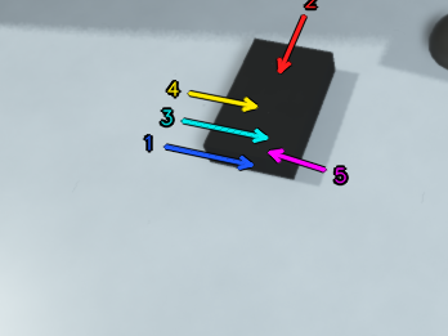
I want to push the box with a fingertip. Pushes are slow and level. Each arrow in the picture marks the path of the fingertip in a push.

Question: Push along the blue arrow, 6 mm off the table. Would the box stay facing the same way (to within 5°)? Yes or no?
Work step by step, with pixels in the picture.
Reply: The push goes from (166, 146) to (250, 164).
In the picture, it goes mostly right.
The center of mass is at (273, 105). Projected to the push's height, it's at (274, 109).
The push's line passes below the center of mass.
Pushing right, below the center of mass, turns it counterclockwise.
Answer: No
